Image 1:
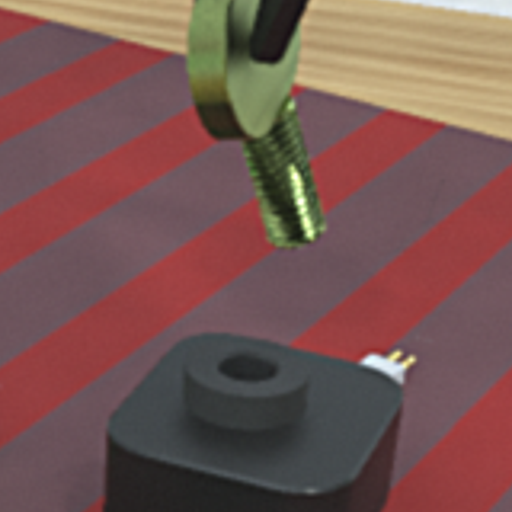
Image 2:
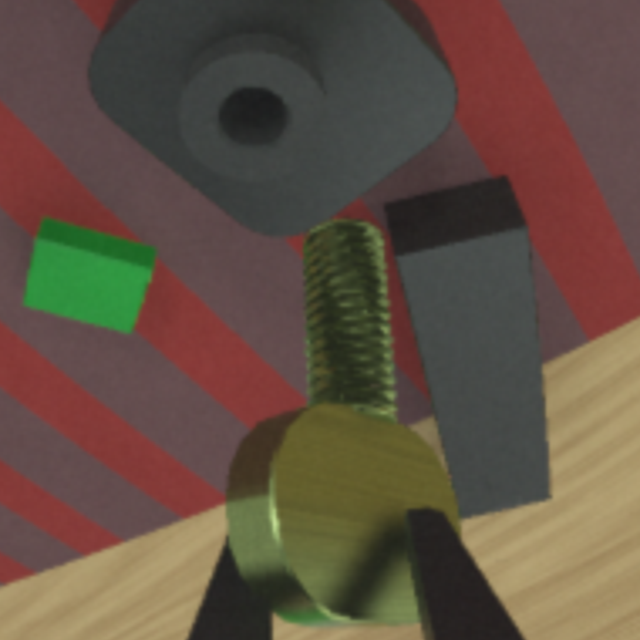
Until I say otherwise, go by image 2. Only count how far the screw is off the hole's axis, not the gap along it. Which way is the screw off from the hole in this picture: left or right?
right

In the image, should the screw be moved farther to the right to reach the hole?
No

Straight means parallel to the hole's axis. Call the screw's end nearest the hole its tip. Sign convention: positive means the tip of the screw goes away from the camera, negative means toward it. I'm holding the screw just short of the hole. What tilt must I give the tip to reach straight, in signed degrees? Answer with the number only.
21
